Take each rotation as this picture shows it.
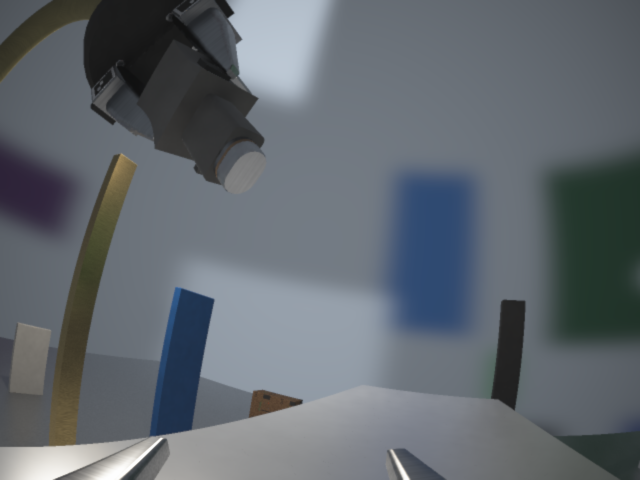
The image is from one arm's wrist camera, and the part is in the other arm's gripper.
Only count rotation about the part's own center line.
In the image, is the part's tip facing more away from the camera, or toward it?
Toward

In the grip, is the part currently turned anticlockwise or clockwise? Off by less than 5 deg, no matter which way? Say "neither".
Anticlockwise

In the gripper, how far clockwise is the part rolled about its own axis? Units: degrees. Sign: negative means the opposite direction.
-19
